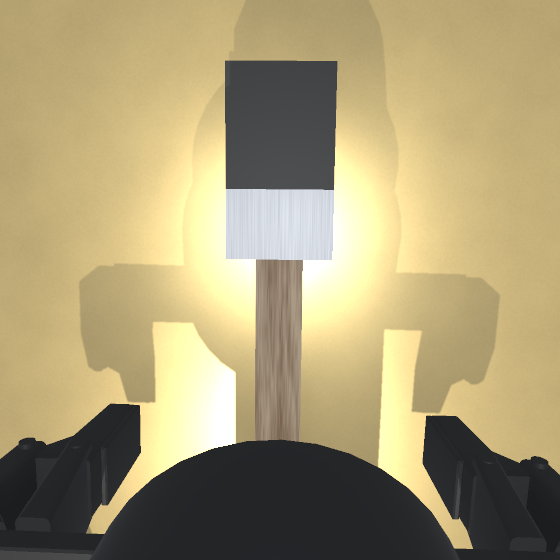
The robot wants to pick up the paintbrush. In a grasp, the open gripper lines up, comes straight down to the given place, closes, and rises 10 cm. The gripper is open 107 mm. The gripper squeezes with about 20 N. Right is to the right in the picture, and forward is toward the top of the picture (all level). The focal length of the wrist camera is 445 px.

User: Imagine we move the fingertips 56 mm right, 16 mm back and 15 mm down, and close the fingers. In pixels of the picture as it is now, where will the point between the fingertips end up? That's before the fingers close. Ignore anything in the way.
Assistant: (416, 453)

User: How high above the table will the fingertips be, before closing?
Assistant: 7 mm

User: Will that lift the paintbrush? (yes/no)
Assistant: no
